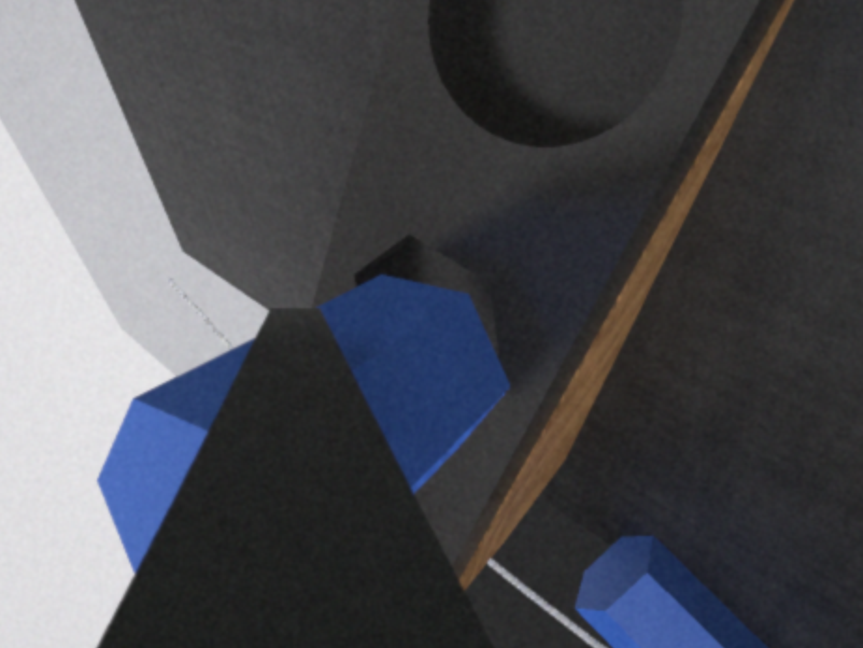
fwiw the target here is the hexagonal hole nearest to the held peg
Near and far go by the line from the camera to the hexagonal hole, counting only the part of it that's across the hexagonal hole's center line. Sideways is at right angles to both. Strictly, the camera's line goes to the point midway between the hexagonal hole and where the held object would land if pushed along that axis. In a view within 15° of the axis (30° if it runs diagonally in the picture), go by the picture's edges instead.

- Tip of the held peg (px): x=419, y=360
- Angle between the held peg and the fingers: 37°
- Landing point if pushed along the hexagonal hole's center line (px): x=449, y=338

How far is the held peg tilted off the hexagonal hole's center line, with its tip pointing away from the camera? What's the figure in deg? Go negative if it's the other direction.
7

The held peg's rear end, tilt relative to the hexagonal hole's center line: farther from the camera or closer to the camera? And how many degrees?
7° closer
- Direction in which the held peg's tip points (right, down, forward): [0.60, -0.20, 0.77]
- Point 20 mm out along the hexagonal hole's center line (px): x=364, y=360

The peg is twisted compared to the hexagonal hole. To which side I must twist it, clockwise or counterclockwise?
Clockwise
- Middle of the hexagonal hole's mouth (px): x=423, y=321

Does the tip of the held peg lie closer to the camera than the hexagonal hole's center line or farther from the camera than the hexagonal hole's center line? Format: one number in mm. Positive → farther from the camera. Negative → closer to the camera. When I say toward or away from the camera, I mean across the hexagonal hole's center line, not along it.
-3.1
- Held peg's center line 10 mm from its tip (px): x=393, y=379
